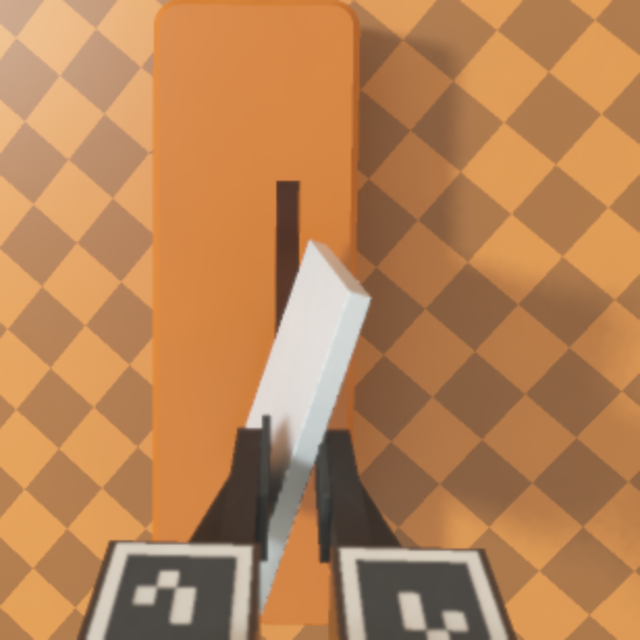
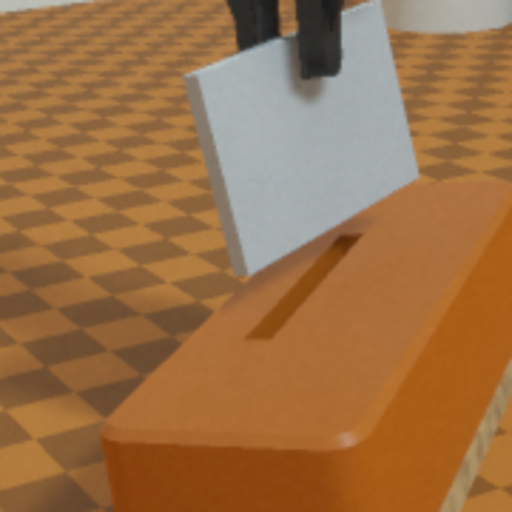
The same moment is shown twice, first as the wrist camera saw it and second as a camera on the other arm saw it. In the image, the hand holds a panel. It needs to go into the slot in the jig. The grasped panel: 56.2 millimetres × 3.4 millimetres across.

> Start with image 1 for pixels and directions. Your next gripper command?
Tilt the panel's back end 7° left, pivoting on its leading end. Turn it 18° counterclockwise, as seen from its back end. Move the panel 0.0028 m right and 0.0090 m toward the camera. Then push it straight in.
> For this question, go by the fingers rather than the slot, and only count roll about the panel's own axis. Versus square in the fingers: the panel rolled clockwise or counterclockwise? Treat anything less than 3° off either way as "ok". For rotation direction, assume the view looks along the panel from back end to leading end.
Clockwise
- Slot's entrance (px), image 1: (286, 319)
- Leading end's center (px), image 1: (271, 377)
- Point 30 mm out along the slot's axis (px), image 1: (287, 378)
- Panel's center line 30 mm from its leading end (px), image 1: (289, 458)
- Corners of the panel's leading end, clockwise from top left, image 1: (309, 239), (326, 244), (233, 514), (216, 510)
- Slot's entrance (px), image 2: (309, 281)
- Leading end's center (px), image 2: (333, 224)
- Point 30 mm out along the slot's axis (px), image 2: (288, 125)
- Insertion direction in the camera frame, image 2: [0.16, 0.95, 0.28]
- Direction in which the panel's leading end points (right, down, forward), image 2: [0.26, 0.94, 0.23]
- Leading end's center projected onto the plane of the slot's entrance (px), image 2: (338, 265)
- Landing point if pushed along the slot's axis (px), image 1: (272, 361)
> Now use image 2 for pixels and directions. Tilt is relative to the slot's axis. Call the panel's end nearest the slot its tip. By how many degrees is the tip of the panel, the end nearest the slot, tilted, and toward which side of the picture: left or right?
6° to the right
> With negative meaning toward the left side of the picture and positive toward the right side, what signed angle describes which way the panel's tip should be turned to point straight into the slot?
-6°
